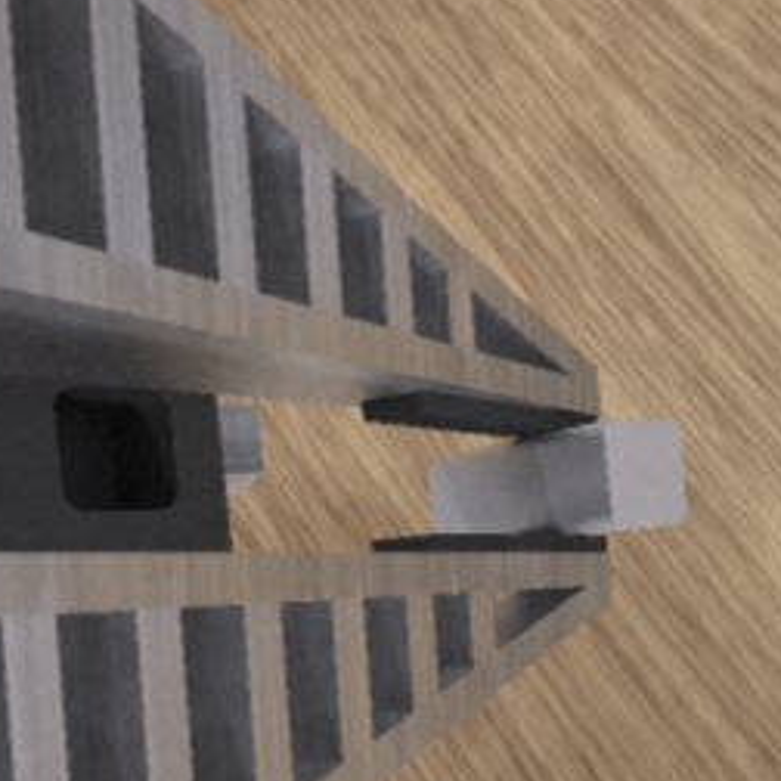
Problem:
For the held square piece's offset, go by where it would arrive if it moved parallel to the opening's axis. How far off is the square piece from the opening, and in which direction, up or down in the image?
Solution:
12.2 mm down
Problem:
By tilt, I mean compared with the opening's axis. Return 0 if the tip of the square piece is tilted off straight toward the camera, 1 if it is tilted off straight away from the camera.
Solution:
1
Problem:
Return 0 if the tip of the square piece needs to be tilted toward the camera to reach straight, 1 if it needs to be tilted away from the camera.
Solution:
0
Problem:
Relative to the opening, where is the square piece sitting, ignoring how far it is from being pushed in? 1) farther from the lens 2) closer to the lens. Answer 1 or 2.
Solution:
1
